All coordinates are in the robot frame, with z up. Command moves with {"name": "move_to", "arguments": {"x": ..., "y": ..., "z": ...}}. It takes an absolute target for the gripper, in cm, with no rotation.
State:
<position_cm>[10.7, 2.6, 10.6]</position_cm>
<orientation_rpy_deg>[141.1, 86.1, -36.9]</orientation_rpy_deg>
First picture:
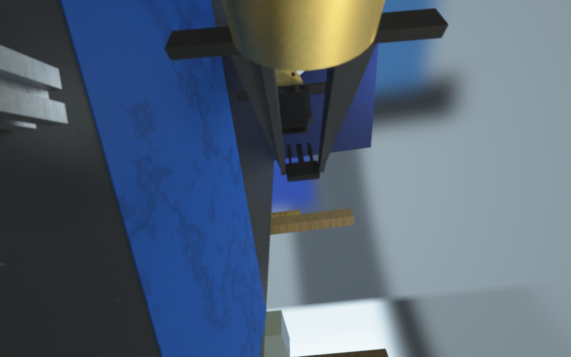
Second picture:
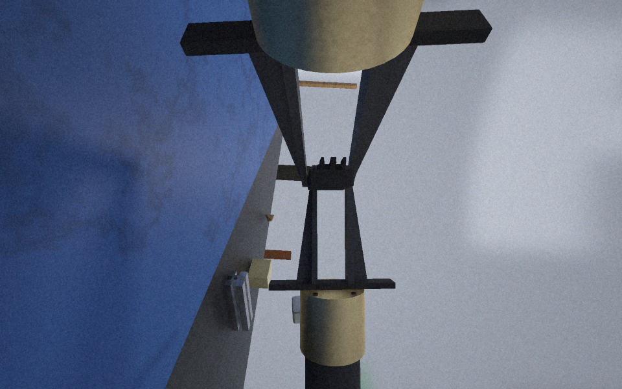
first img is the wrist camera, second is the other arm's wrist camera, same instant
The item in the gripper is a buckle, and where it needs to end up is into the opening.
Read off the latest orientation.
[141.1, 86.1, -36.9]
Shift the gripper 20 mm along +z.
{"name": "move_to", "arguments": {"x": 10.7, "y": 2.6, "z": 12.6}}
